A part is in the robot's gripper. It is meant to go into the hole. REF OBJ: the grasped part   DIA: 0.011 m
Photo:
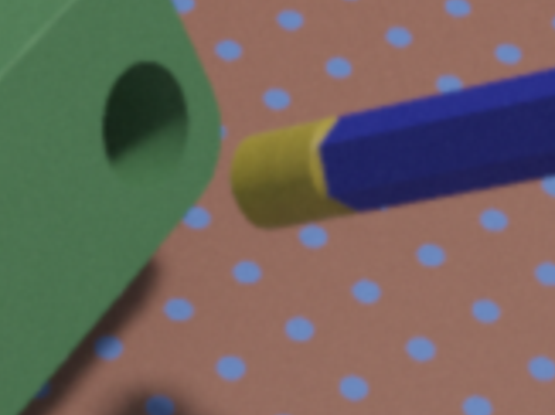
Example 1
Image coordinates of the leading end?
(257, 183)

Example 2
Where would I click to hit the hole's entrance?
(146, 126)

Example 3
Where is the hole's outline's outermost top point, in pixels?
(149, 60)

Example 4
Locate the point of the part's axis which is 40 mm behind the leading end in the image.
(542, 125)

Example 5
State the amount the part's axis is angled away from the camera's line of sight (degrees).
48°

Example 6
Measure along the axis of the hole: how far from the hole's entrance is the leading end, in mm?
19.7 mm

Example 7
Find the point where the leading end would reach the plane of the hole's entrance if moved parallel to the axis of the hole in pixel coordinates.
(127, 176)

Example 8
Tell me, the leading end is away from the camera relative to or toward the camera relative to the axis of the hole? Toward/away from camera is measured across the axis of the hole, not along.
toward

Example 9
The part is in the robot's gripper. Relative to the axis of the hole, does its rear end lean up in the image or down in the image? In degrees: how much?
up, 11°

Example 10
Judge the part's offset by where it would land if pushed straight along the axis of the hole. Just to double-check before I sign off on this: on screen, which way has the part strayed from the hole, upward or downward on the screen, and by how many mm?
Downward, 6.1 mm

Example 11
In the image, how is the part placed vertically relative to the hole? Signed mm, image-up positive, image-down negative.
-6.1 mm

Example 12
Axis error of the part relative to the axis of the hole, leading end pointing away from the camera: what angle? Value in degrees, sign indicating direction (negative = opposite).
4

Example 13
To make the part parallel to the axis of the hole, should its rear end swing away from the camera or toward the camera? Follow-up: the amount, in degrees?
away, 4°

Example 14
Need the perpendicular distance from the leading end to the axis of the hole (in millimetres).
6.7 mm
